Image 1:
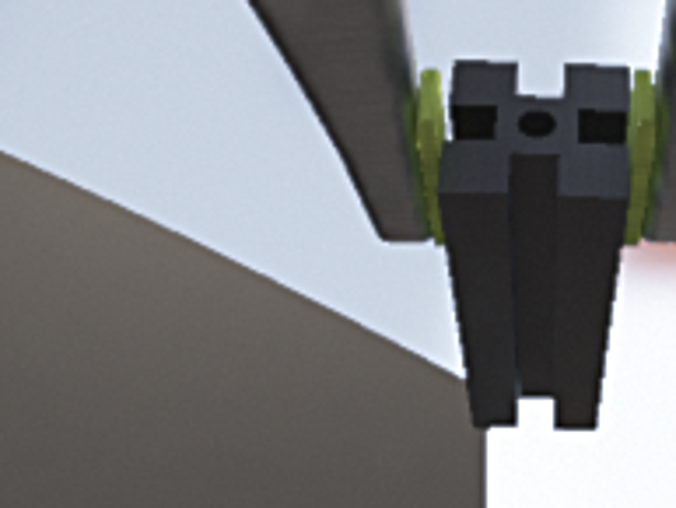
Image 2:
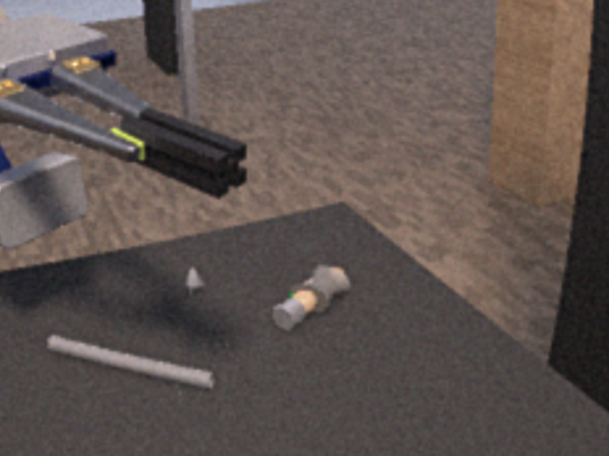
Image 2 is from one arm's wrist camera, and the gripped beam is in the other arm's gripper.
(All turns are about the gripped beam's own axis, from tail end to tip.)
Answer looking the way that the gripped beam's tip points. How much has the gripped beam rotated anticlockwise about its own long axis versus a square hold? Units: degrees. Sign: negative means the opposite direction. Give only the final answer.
-3

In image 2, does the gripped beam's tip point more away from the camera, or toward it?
Toward
